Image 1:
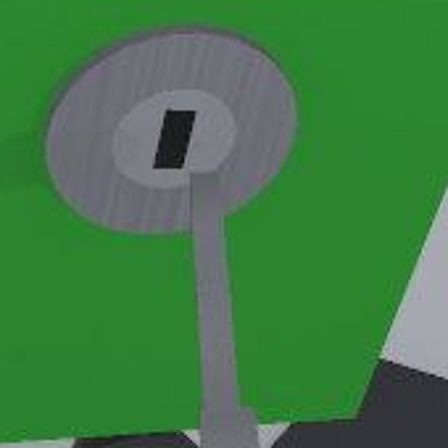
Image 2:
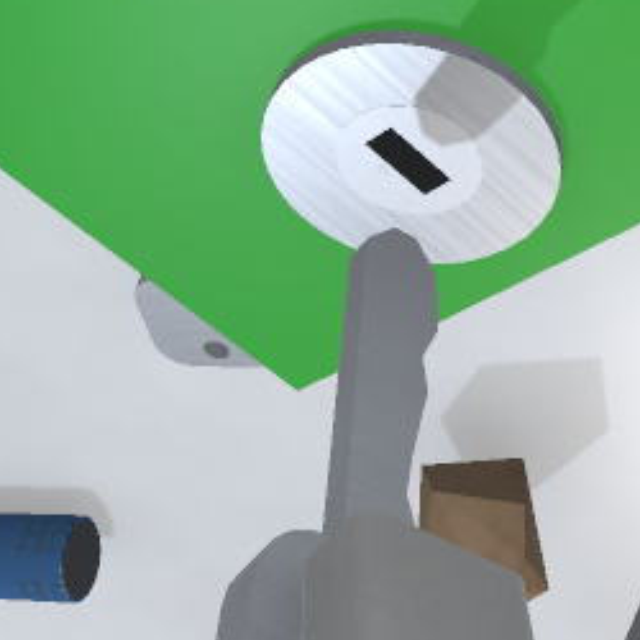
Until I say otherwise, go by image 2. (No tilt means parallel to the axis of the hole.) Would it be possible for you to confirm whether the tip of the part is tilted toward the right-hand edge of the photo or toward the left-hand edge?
It is tilted toward the left-hand edge.
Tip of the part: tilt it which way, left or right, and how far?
6° to the right
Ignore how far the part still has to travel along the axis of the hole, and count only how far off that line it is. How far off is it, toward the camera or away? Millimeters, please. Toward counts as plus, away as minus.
-1.6 mm
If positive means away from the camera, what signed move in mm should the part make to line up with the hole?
-1.6 mm
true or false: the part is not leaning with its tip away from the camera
false
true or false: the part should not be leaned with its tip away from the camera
true
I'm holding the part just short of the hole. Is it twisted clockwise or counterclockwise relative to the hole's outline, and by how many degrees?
Counterclockwise, 12 degrees.
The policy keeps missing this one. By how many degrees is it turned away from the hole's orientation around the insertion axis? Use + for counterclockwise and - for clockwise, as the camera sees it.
12°
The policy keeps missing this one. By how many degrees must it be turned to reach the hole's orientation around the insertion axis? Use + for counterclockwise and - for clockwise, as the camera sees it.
-12°
